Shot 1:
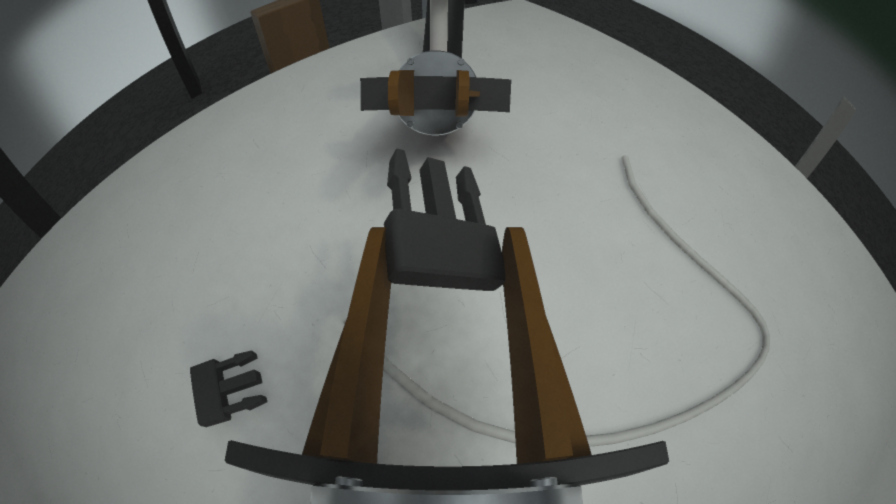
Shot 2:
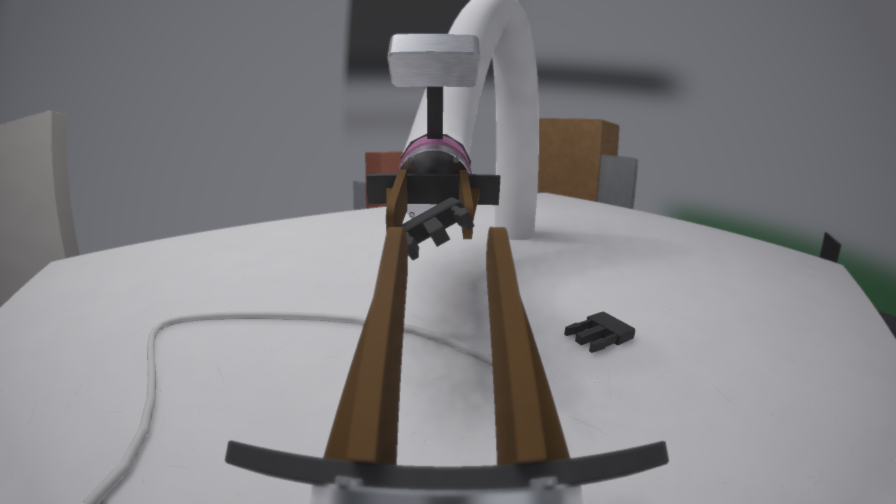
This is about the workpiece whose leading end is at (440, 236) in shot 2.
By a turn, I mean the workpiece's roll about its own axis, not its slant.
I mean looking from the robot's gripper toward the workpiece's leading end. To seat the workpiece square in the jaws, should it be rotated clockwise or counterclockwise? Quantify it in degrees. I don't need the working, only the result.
counterclockwise, 28°
